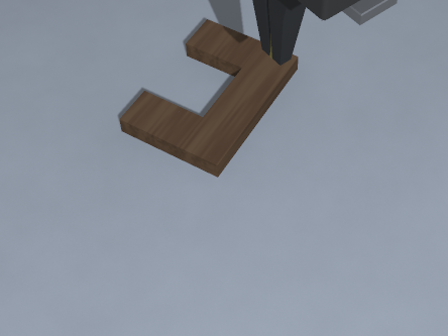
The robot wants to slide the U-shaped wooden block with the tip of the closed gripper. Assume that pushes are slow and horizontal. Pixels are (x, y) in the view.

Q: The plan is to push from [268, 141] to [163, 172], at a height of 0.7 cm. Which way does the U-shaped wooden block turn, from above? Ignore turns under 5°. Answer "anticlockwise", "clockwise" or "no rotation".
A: clockwise
